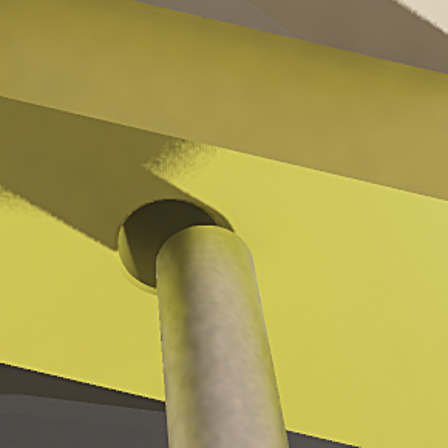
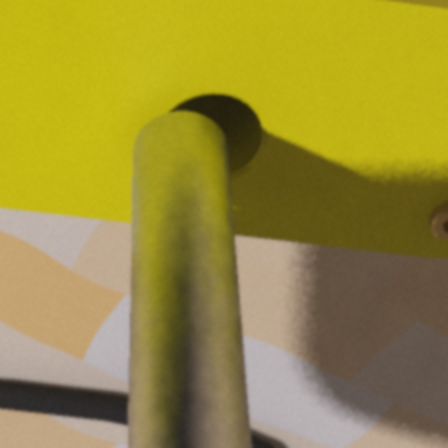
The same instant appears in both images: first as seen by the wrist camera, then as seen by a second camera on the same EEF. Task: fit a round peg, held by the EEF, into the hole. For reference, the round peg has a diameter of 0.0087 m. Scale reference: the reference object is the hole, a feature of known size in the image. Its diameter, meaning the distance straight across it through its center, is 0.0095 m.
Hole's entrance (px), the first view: (170, 248)
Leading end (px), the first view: (204, 266)
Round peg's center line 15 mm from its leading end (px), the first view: (220, 386)
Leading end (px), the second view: (180, 151)
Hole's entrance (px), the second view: (211, 140)
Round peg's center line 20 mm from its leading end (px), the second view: (184, 296)
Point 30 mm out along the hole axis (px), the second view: (238, 377)
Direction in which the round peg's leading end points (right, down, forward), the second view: [0.03, -0.70, 0.71]
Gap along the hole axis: 2.1 mm
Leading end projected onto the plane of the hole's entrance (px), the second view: (179, 138)
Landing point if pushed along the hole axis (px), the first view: (203, 253)

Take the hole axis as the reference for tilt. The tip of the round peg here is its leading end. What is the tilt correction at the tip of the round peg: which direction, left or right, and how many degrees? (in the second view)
Left, 1.6°

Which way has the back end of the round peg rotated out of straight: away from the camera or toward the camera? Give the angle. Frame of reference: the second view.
Toward the camera, 2.3°

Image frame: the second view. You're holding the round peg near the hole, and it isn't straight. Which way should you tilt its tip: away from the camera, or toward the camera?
toward

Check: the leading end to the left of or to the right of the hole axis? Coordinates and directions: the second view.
Left

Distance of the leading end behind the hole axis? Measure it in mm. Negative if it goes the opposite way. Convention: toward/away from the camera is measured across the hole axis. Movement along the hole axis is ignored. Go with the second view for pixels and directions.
-0.6
